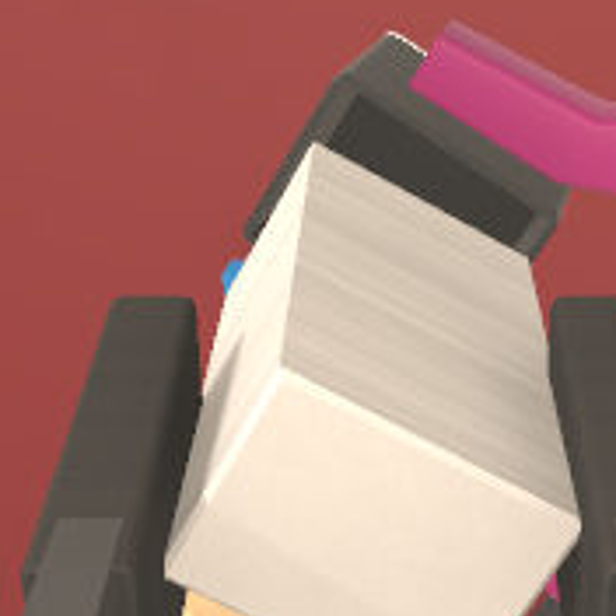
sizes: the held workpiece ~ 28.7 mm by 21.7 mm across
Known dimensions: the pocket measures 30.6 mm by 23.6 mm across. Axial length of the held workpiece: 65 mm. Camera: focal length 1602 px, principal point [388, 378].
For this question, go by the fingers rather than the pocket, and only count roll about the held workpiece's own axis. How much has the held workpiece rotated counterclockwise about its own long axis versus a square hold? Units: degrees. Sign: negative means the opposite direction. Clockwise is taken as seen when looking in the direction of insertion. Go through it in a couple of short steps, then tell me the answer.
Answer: Across its leading end, its midline runs from [274, 220] to [475, 327]
Square in the fingers, that would run from [261, 274] to [491, 274]
So it's rolled about 30° clockwise
Final answer: -30
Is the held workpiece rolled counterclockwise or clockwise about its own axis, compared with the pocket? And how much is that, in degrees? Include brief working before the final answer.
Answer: Across its leading end, its midline runs from [274, 220] to [475, 327]
Matched to the pocket, that would run from [276, 217] to [473, 330]
So it's rolled about 2° counterclockwise
Final answer: 2° counterclockwise
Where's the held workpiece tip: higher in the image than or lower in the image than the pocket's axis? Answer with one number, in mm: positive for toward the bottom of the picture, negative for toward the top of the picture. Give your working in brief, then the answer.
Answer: Leading end at [376, 274], pocket at [396, 227]
Gap along the axis ≈ 12.9 mm
Pushed straight in, it lands at [396, 244]
Its miss has a component of 16.5 px toward the bottom of the picture
Scale that way ≈ 7.65 px/mm
Offset = 16.5 / 7.65 = 2.2 mm
Final answer: 2.2
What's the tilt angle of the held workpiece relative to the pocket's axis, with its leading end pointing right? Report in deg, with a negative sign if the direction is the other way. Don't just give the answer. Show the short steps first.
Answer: Leading end at [376, 274]
50 mm back along its center line: [372, 469]
If it were straight, that would be at [266, 440]
The difference has a component of 103.8 px right
At about 10.82 px/mm, that's 103.8 / 10.82 = 9.6 mm
Its back end leans asin(9.6 / 50) = 11° that way, so its leading end points left
Final answer: -11
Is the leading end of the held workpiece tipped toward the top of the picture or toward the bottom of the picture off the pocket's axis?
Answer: up
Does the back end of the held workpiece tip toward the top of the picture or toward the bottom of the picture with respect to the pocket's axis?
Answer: down
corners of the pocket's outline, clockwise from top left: [342, 82], [550, 220], [448, 365], [249, 234]
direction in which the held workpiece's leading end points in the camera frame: [0.00, -0.41, 0.91]
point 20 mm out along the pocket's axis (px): [364, 275]
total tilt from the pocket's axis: 11°
